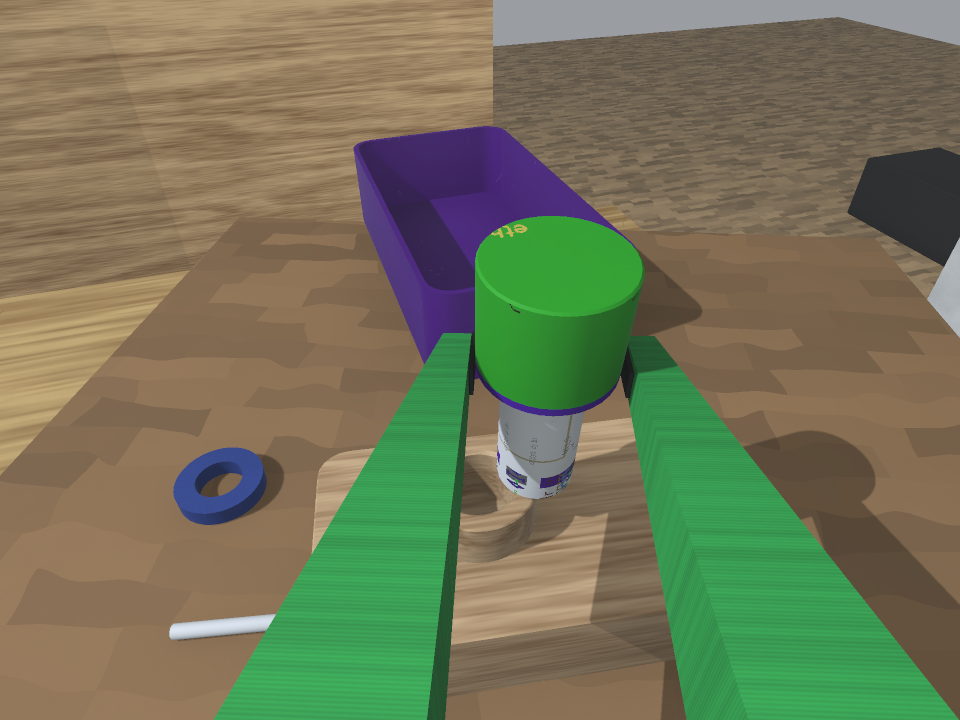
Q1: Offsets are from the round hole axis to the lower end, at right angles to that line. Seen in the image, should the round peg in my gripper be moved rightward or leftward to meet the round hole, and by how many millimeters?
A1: Leftward, 14.9 mm

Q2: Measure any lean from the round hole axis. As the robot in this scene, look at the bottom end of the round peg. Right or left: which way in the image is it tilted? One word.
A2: left

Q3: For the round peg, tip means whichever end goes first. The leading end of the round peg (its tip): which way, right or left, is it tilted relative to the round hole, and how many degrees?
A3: Left, 2°

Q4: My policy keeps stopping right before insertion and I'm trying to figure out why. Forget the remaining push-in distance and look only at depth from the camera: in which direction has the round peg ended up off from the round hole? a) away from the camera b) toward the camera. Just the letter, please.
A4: a

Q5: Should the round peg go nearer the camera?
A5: Yes

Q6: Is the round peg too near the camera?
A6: No

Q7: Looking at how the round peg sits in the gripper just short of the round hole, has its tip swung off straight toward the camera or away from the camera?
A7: Its tip has swung 6° away from the camera.
